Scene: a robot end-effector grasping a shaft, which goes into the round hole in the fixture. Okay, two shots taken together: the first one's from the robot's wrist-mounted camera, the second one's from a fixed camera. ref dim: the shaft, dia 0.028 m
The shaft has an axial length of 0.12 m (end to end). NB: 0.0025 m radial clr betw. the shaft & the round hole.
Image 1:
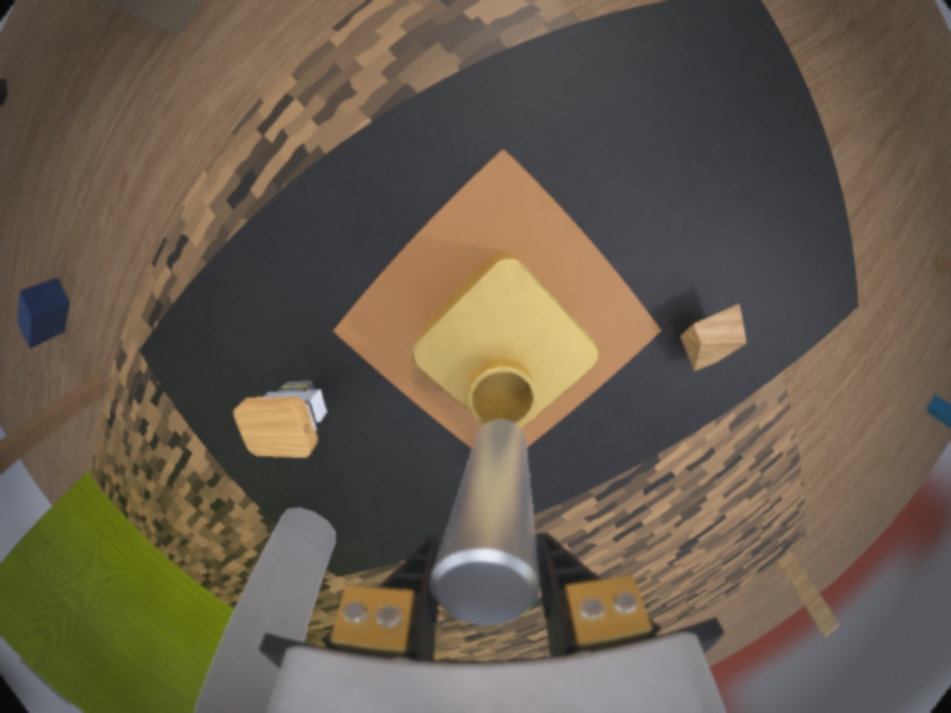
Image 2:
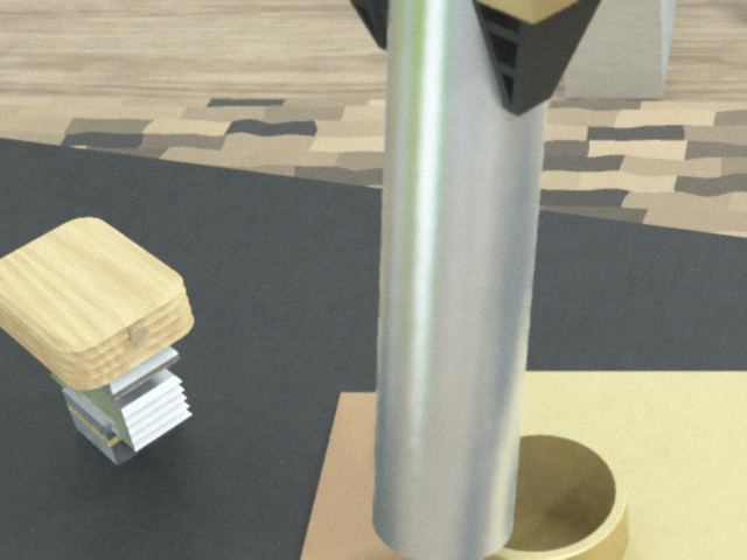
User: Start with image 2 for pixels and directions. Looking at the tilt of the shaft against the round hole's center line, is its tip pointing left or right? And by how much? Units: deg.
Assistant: Left, 10°
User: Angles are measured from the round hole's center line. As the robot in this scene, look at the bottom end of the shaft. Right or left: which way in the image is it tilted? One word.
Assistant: left
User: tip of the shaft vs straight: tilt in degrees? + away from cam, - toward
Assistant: -14°
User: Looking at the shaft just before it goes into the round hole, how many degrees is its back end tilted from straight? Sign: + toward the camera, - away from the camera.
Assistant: -14°
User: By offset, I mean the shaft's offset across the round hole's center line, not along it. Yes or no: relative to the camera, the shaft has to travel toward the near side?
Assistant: No
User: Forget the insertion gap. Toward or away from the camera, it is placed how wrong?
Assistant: Too much toward the camera
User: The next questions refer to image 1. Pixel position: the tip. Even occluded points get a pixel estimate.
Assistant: (500, 442)
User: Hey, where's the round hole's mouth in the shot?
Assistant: (502, 399)
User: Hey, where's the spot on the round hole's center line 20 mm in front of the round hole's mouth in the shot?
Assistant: (505, 419)
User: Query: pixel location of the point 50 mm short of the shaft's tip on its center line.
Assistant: (496, 481)
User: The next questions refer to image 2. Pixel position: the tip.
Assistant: (441, 530)
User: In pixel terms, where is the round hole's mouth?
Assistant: (536, 490)
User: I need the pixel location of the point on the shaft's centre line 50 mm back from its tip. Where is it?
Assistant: (454, 304)
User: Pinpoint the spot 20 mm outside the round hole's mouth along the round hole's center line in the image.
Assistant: (529, 422)
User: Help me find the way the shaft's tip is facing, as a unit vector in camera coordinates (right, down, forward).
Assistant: [-0.03, 0.91, 0.41]
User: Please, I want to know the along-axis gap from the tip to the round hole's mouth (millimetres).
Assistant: 5.6 mm
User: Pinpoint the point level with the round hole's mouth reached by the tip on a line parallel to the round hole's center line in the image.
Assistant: (444, 548)
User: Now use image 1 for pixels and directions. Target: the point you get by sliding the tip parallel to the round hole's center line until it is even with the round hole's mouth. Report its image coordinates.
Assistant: (499, 436)
